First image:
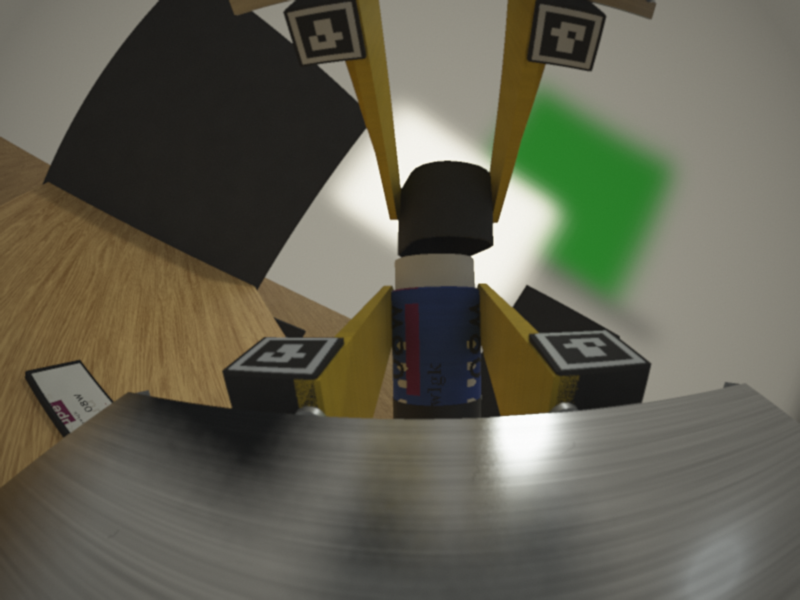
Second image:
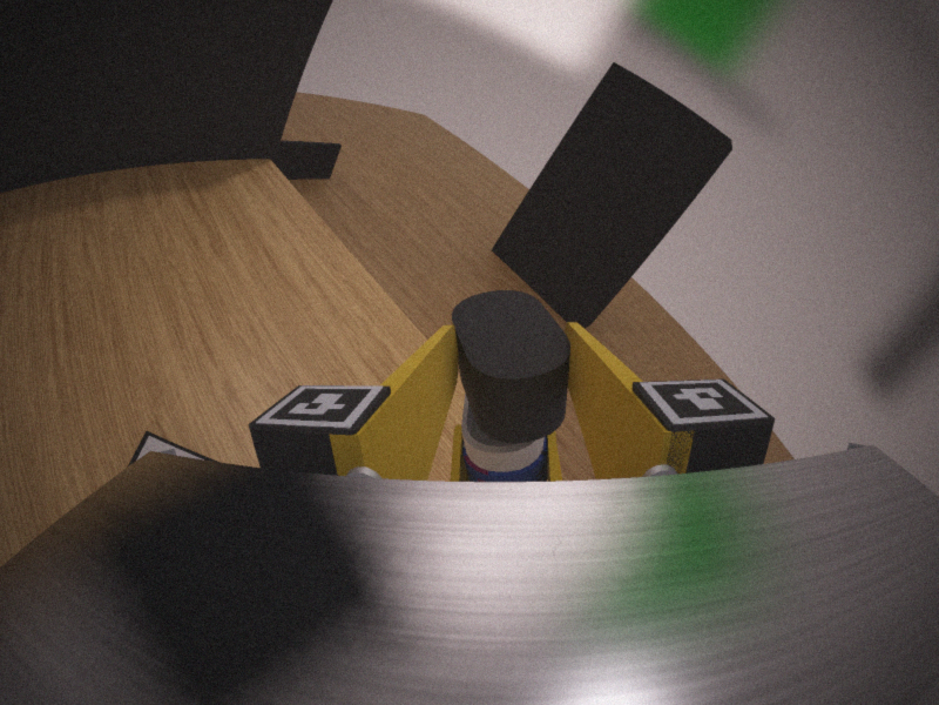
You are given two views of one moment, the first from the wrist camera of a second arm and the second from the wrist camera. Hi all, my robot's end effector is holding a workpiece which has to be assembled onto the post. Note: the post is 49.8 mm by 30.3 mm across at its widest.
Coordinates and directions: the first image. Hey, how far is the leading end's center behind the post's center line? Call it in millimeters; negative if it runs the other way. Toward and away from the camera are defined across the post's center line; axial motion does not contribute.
-0.1
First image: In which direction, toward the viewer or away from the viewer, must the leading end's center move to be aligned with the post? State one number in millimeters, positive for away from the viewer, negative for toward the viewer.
0.1
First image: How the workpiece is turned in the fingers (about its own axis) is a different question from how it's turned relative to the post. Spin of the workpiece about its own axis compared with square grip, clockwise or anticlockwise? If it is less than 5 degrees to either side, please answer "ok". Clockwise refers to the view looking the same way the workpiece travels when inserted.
Anticlockwise
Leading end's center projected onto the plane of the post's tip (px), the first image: (442, 265)
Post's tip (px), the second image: (502, 402)
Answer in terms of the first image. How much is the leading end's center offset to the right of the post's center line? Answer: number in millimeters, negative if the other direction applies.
3.4
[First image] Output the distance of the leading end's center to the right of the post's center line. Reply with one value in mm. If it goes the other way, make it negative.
3.4
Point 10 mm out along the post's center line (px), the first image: (433, 241)
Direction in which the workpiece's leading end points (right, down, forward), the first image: [-0.02, 1.00, -0.05]
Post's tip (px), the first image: (434, 265)
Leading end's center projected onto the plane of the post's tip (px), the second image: (511, 402)
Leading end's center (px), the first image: (442, 250)
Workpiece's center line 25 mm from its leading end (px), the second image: (507, 336)
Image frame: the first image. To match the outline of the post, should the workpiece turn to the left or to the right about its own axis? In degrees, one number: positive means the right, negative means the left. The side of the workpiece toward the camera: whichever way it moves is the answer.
-18
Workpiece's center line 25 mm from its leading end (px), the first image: (441, 194)
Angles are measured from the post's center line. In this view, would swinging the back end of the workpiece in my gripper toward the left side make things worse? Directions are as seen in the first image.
No
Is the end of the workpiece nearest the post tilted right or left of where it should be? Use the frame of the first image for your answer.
left
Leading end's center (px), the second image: (510, 390)
